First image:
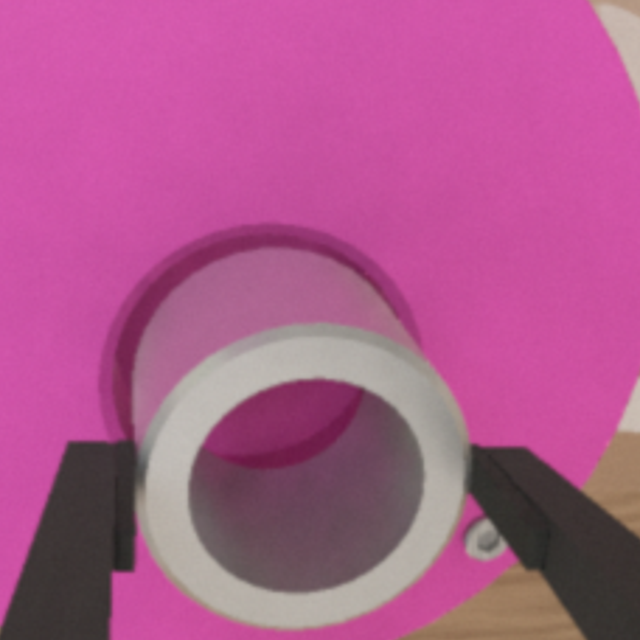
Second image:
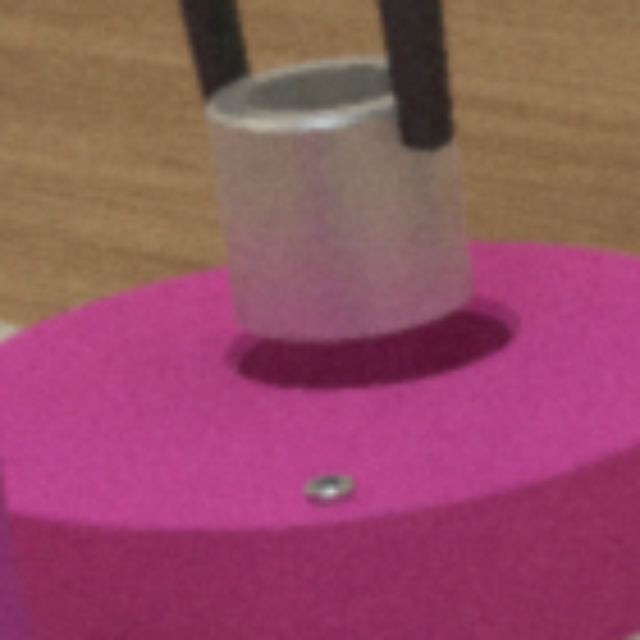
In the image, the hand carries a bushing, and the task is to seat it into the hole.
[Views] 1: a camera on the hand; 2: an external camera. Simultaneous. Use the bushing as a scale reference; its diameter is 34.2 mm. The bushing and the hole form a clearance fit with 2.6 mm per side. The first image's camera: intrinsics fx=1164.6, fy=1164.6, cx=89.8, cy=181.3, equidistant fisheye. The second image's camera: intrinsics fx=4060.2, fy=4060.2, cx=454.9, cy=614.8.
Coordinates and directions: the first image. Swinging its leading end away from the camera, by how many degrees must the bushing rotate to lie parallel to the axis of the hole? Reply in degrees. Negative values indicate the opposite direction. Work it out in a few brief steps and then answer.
If it were straight, the bushing would be seen about 21° from end-on
It's seen about 21° from end-on
Its back end leans 21 - 21 = 0°
=> 0
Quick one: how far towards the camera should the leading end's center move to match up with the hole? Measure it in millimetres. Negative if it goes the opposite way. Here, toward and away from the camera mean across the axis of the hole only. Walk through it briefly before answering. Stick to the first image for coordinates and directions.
The first image: leading end at [271, 382], hole at [263, 384]
The second image: leading end at [353, 300], hole at [373, 339]
Let g be the gap along the axis, d the offset away from the first image's camera, and s the offset to the right in the first image
s ≈ 1.0 mm
In the first image it looks 0.0 mm out along the axis: 0.37 g + 0.93 d - 0.01 s = 0.0
In the second image it looks 5.7 mm out along the axis: 0.95 g + 0.27 d + 0.14 s = 5.7
Solving: g = 6.6 mm, d = -2.6 mm
=> -2.6
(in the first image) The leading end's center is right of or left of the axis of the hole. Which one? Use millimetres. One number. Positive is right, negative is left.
1.0
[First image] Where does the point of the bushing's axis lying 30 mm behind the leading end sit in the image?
[306, 485]
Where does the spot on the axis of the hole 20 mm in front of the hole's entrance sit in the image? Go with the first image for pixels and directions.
[283, 445]
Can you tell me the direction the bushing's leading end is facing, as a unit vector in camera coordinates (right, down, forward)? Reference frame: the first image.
[0.03, -0.18, 0.98]
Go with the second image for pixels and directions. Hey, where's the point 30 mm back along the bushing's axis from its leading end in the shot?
[327, 96]
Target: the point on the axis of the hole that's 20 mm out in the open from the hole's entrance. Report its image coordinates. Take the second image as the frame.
[356, 205]
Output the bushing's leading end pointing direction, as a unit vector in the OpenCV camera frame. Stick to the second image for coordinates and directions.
[0.11, 0.92, 0.37]
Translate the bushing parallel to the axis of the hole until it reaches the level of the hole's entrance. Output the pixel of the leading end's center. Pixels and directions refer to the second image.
[359, 344]
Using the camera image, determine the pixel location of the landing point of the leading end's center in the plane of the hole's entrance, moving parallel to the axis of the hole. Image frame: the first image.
[265, 364]
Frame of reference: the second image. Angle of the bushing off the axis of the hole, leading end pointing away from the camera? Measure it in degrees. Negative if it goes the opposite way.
0
